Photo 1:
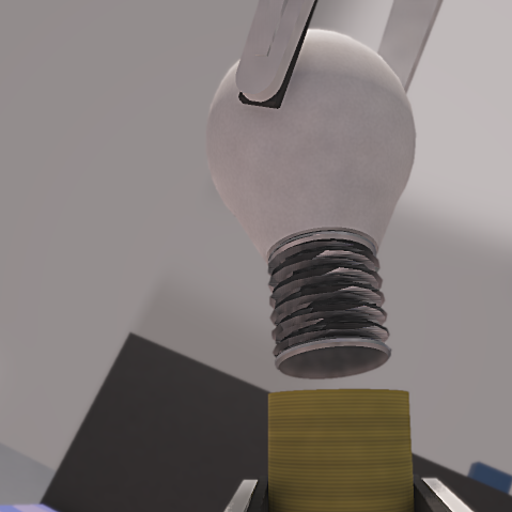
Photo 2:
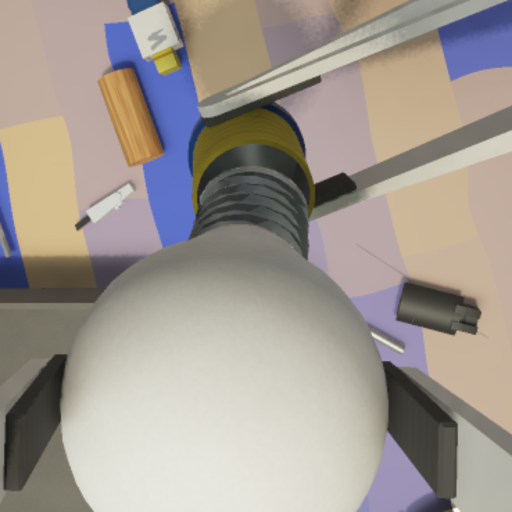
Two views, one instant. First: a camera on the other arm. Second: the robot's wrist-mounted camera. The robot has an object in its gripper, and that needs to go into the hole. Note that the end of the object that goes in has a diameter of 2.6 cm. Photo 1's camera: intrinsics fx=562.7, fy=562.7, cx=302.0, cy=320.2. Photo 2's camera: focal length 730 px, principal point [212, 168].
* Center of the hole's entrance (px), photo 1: [338, 393]
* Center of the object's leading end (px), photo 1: [333, 364]
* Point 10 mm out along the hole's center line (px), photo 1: [337, 346]
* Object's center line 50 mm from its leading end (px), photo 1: [313, 169]
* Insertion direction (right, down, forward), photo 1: [0.01, 0.98, -0.19]
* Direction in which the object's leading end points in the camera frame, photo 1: [0.08, 0.93, -0.36]
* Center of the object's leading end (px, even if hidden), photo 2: [253, 212]
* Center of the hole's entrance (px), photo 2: [253, 197]
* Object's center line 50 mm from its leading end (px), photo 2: [228, 365]
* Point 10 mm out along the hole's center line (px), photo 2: [256, 214]
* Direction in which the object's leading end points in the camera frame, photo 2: [0.14, -0.47, 0.87]
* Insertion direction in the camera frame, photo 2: [-0.01, -0.35, 0.93]
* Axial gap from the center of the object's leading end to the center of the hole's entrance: 6.3 mm
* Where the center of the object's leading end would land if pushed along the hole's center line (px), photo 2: [252, 201]
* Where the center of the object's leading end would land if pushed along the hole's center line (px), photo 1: [333, 393]

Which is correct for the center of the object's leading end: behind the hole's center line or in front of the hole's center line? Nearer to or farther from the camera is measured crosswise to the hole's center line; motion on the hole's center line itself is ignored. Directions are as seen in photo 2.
Behind

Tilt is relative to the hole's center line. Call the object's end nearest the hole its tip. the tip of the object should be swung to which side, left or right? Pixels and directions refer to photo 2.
left

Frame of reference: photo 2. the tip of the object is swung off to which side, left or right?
right

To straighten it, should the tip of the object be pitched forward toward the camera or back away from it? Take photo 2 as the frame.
The tip should be pitched back away from the camera.

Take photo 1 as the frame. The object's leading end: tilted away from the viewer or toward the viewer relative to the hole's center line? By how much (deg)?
Toward, 10°

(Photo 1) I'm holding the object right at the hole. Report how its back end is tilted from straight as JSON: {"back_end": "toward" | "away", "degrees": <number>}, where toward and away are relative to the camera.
{"back_end": "away", "degrees": 10}

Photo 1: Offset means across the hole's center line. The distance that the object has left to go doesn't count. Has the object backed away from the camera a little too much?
Yes

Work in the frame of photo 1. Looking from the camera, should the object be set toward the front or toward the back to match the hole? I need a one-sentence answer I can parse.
It should be set toward the front.
